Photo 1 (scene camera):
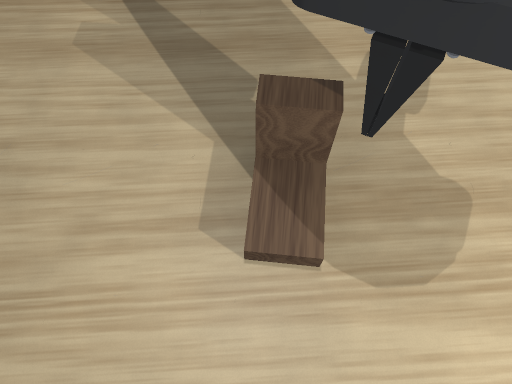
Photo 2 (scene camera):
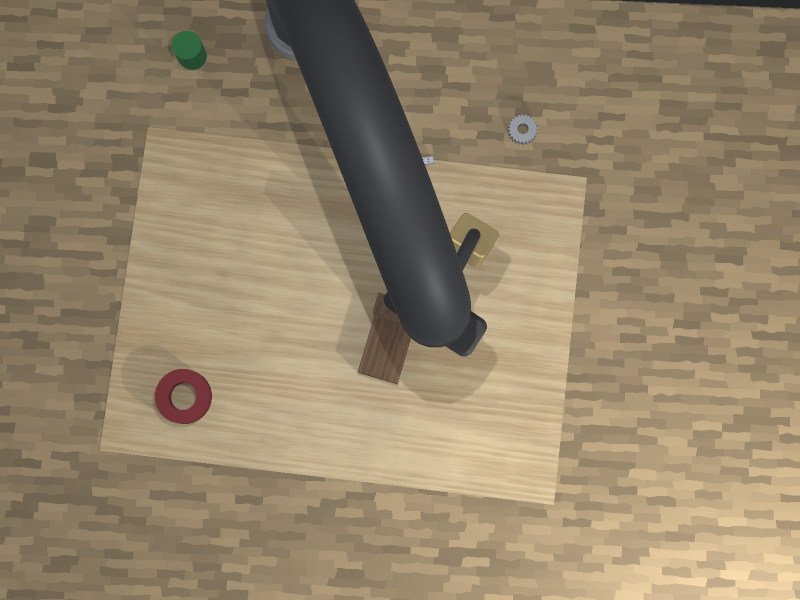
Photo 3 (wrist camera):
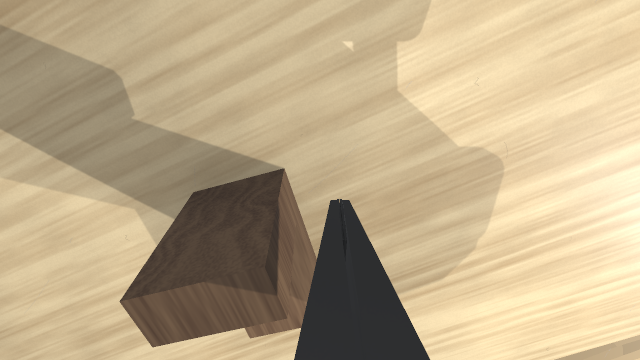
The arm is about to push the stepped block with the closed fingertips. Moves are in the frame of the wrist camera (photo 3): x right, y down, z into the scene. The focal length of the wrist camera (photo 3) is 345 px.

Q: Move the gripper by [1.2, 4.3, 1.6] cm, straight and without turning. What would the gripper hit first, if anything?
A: Nothing

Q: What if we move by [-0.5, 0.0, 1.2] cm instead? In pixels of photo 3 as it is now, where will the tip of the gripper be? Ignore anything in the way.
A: [324, 214]

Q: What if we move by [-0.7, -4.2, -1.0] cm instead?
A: [321, 97]

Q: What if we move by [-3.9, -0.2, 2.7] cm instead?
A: [248, 205]

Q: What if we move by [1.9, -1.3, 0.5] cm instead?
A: [386, 182]

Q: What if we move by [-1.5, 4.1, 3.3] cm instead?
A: [302, 296]

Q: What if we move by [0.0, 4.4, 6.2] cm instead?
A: [332, 285]
